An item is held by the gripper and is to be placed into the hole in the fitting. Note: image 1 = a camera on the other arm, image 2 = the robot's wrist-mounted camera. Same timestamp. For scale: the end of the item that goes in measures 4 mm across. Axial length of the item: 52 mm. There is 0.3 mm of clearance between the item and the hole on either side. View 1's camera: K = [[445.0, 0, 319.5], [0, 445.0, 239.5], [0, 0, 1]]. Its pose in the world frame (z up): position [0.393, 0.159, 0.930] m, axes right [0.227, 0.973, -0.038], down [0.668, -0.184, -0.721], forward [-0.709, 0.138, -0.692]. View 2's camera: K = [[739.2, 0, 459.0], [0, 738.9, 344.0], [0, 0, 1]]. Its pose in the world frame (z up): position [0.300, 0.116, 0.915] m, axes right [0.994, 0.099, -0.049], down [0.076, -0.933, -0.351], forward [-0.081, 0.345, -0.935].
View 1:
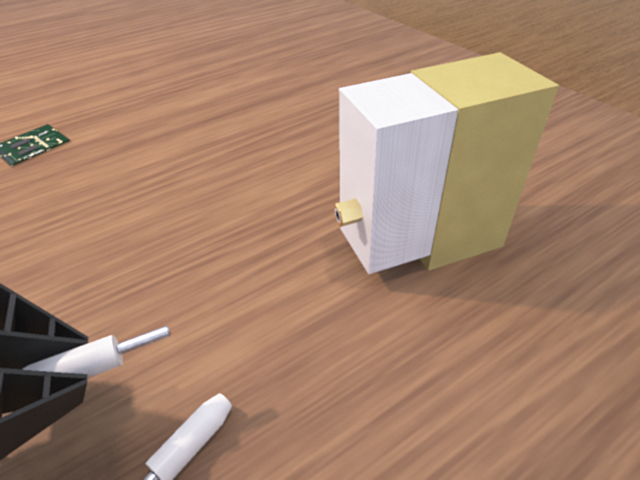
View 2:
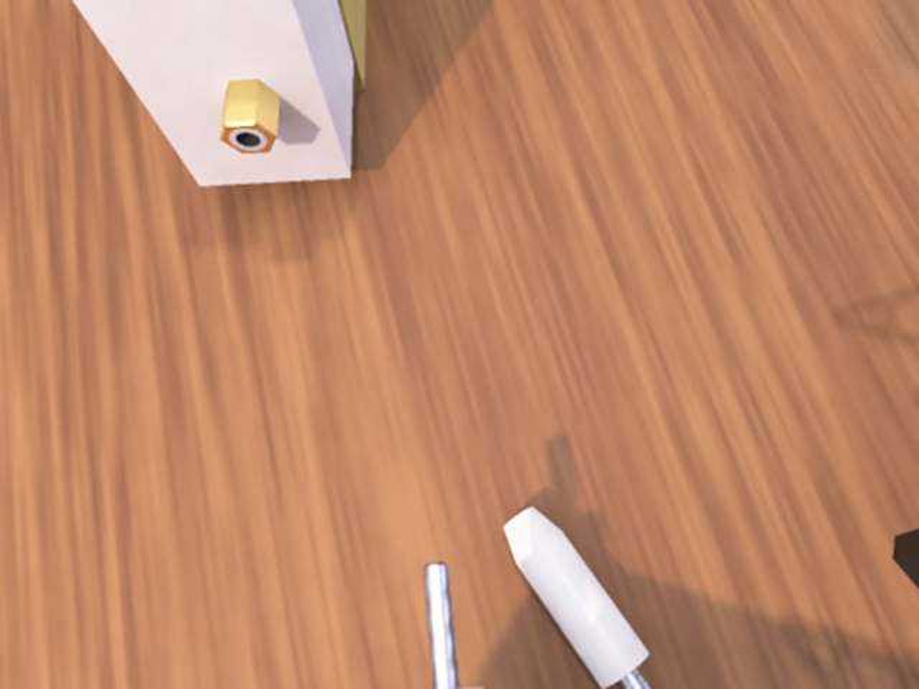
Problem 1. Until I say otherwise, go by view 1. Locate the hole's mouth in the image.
(337, 215)
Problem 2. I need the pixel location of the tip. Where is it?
(169, 330)
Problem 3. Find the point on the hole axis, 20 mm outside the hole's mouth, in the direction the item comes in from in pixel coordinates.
(295, 227)
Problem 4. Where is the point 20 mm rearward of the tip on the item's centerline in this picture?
(111, 352)
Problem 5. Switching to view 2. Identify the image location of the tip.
(435, 562)
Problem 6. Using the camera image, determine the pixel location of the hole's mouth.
(248, 139)
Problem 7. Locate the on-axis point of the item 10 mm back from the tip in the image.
(441, 633)
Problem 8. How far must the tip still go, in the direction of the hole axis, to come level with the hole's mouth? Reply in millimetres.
78 mm
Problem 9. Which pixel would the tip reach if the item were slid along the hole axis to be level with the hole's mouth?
(427, 130)
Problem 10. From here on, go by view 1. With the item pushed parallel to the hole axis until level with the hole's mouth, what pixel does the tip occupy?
(370, 267)
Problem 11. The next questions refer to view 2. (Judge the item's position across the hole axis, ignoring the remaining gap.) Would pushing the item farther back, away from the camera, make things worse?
No
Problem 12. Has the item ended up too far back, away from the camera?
No
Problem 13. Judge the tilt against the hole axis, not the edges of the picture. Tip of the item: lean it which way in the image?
Right
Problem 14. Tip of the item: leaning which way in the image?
Left
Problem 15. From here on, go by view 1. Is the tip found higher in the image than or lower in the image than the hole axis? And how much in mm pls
Lower, 25 mm
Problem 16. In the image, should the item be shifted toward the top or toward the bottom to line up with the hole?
Toward the top
